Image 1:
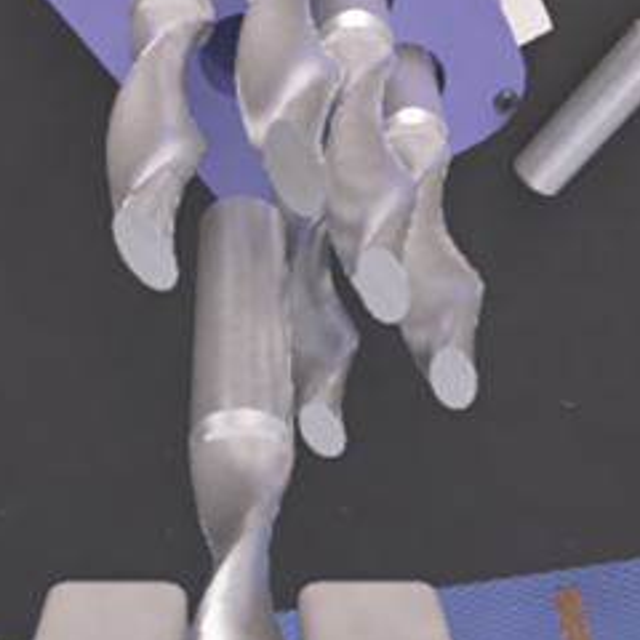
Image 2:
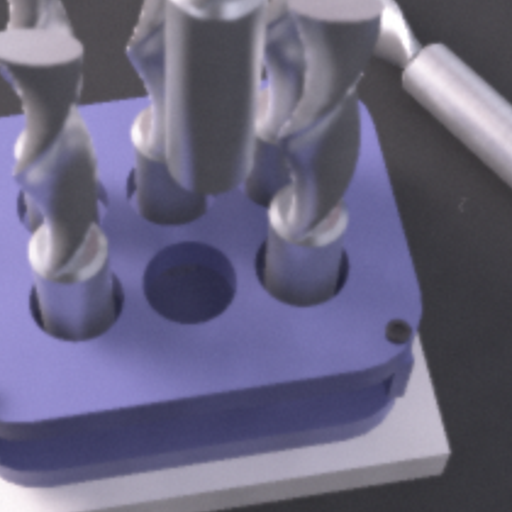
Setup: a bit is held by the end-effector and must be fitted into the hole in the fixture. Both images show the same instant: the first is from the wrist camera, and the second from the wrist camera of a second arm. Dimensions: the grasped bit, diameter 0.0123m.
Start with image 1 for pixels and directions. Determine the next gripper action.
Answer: Shift the bit 3.6 mm toward the viewer. Then guide it straight in.
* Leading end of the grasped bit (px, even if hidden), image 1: [241, 224]
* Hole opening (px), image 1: [245, 57]
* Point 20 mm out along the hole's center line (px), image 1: [244, 126]
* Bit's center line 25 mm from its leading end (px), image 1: [241, 352]
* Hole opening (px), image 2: [189, 282]
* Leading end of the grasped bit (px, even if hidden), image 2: [209, 162]
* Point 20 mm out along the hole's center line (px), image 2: [188, 220]
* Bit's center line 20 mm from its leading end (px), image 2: [213, 77]
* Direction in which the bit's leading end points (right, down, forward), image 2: [0.00, 0.47, 0.88]
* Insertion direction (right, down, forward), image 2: [0.02, 0.47, 0.88]
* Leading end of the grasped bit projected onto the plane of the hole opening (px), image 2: [208, 292]
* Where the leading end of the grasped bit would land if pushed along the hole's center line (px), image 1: [242, 77]
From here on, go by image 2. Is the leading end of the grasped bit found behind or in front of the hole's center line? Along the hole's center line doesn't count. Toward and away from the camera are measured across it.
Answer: In front
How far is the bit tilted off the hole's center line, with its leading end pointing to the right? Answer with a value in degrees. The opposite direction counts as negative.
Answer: -1
